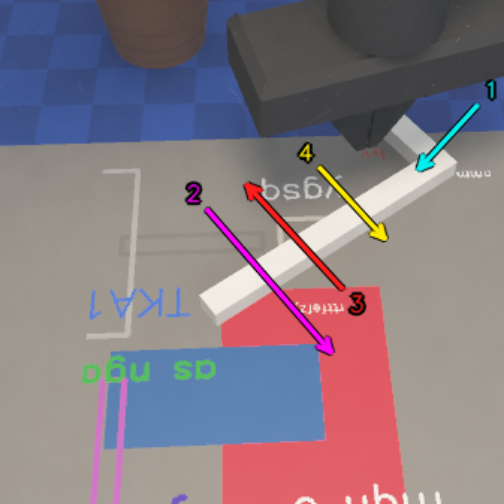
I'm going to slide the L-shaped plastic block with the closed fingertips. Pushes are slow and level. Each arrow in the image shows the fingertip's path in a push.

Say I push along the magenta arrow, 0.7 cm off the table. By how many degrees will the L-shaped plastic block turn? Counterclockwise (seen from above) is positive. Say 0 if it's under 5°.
34
